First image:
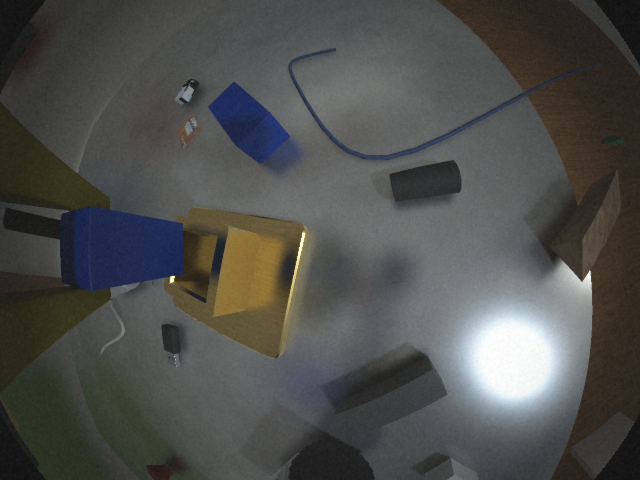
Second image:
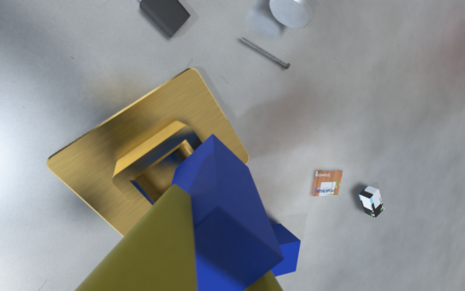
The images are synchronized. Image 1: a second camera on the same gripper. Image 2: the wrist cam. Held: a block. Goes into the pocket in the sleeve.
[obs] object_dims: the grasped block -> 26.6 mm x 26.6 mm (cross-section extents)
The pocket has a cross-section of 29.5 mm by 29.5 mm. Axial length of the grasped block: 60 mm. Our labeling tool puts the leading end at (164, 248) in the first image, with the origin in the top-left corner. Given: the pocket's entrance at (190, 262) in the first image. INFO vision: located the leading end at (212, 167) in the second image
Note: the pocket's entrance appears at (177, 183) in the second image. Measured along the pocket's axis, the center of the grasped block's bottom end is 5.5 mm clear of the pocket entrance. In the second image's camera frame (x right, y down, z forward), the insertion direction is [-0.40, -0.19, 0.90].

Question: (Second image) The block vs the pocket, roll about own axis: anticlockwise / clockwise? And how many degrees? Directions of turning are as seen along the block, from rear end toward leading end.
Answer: 13° anticlockwise

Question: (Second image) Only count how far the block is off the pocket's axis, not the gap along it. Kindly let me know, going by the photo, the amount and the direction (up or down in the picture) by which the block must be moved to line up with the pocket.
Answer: Down, 8 mm

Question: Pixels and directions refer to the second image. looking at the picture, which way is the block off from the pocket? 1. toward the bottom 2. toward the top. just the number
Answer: 2

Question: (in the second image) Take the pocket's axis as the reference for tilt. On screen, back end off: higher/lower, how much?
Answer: Lower, 8°

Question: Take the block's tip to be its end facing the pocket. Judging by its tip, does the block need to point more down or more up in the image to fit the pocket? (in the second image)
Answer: down

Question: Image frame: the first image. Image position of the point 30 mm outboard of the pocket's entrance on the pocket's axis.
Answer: (140, 257)

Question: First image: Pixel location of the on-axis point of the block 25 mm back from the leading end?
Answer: (133, 248)

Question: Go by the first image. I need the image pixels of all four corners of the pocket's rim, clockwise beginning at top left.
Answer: (180, 229), (214, 239), (204, 299), (171, 281)

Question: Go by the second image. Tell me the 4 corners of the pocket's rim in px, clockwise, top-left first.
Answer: (134, 180), (184, 144), (215, 185), (171, 220)

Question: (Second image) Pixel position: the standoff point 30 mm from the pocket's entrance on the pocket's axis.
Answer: (191, 209)

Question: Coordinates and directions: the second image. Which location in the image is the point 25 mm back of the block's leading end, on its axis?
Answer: (214, 194)

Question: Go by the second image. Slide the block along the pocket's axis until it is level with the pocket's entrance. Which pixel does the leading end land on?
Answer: (209, 164)

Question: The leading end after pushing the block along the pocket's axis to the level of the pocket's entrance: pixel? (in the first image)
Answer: (172, 249)

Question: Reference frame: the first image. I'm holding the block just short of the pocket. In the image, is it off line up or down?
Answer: up

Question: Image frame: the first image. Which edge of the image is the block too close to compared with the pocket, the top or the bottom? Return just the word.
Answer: top

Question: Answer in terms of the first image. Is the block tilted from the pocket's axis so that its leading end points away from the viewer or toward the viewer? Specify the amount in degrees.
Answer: 19° away
